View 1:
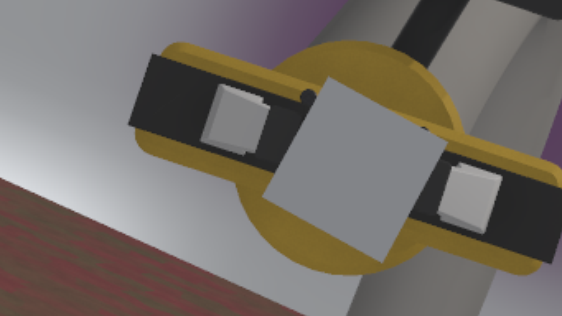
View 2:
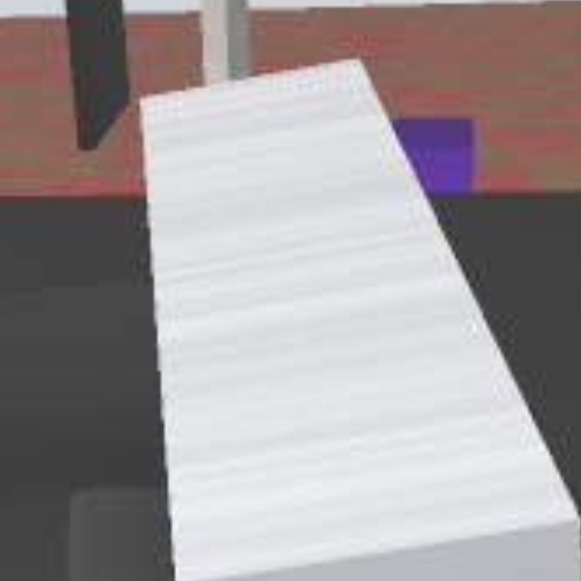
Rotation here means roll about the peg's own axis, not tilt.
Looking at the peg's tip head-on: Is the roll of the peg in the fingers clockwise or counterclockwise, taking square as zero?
clockwise
